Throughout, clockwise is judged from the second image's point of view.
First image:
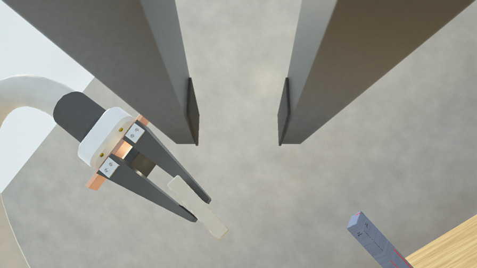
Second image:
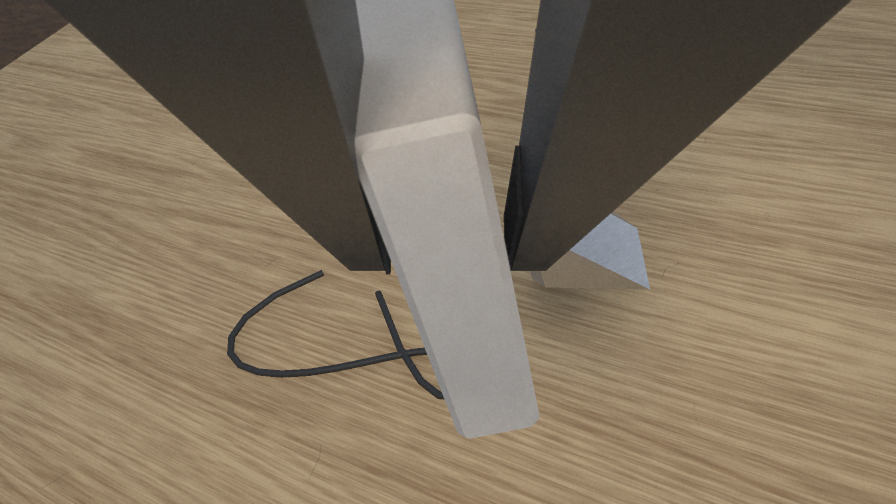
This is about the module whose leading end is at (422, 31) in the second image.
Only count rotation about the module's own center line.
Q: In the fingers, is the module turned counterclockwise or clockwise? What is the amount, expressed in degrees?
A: Counterclockwise, 11 degrees

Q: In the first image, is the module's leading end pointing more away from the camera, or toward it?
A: Toward

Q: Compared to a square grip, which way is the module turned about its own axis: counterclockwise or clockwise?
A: Counterclockwise

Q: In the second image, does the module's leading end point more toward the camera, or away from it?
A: Away
